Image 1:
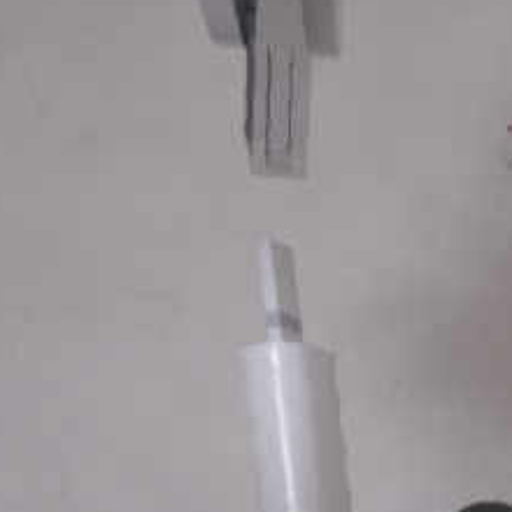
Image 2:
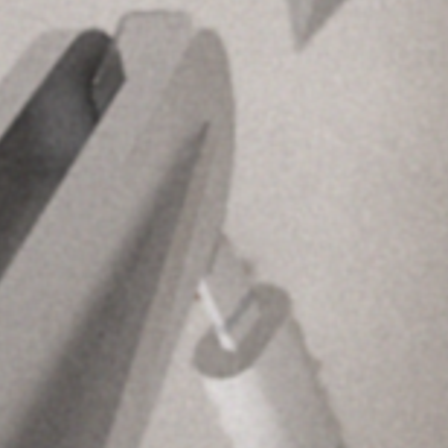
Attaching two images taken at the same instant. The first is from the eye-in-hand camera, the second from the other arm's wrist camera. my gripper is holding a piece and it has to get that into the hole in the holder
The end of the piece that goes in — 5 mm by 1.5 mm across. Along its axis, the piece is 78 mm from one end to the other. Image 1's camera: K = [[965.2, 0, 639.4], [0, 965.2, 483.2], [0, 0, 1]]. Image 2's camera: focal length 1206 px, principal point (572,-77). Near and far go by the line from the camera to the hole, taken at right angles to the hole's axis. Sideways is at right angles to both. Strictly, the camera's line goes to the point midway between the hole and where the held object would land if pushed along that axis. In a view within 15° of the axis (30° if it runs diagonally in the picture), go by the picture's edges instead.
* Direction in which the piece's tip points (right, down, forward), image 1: [-0.14, -0.99, 0.05]
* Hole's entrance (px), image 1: (277,162)
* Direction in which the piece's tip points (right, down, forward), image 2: [-0.13, -0.82, -0.56]
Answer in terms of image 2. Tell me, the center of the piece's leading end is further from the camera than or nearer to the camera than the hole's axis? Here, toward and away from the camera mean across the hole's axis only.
Further
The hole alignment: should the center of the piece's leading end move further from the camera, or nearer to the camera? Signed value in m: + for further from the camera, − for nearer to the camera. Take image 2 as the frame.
-0.0045
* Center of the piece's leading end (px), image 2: (208,252)
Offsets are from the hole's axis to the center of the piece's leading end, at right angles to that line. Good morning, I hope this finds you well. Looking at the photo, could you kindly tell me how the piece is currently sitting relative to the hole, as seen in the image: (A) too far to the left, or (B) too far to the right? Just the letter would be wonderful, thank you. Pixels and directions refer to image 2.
B
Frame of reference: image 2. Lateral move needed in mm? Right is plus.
-1.4 mm
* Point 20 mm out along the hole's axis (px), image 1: (272,351)
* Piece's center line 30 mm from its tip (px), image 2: (287,430)
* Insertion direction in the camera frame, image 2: [0.01, -0.83, -0.56]
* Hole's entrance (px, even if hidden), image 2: (189,239)
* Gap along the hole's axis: 0.0073 m
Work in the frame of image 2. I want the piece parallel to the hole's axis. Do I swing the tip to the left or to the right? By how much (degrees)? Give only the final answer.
Right, 7°
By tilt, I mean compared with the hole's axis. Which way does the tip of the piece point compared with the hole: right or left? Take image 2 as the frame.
Left
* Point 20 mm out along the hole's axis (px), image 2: (223,374)
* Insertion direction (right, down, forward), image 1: [-0.01, -1.00, 0.09]
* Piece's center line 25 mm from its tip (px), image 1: (302,473)
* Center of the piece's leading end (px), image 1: (274,244)
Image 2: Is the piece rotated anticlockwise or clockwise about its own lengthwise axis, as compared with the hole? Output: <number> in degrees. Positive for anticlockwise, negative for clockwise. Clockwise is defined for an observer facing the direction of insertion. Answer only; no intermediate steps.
27
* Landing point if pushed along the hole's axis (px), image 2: (196,200)
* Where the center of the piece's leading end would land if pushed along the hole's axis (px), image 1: (276,179)
